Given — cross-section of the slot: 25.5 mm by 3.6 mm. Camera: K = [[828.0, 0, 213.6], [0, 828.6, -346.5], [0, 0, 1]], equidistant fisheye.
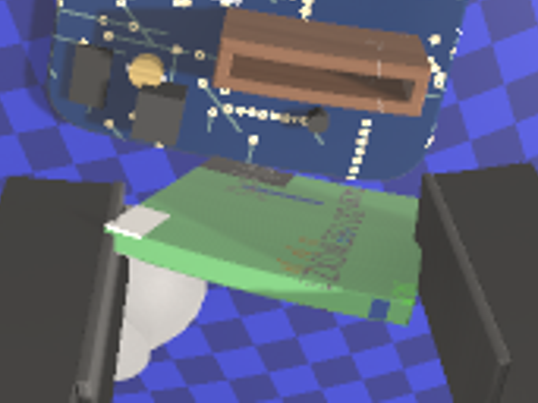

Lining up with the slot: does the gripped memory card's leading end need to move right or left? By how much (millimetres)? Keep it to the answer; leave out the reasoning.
1.4 mm right

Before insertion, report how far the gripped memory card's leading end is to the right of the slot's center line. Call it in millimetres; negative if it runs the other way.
-1.4

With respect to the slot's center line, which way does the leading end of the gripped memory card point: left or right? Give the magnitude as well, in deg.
9° right

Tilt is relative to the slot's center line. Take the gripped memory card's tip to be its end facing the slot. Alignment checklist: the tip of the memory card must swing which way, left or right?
left

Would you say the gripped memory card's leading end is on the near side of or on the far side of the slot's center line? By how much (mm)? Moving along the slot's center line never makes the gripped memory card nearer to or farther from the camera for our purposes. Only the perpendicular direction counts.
1.8 mm to the far side

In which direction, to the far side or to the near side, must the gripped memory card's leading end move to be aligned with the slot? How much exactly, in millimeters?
1.8 mm to the near side

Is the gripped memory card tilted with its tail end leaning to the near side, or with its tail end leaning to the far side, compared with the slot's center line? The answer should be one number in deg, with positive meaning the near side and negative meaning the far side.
18

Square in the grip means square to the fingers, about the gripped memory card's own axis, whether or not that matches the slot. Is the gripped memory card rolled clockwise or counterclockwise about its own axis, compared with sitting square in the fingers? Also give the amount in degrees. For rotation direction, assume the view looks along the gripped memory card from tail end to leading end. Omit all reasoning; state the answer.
12° clockwise
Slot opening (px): (321,80)
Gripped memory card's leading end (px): (317,187)
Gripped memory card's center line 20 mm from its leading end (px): (282,238)
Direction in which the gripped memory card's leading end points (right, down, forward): [0.27, 0.38, 0.88]
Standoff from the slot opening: 26.1 mm
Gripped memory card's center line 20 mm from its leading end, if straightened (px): (322,296)
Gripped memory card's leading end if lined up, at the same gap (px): (329,173)
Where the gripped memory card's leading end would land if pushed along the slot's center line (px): (312,93)
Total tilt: 20°
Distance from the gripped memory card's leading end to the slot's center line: 2.3 mm
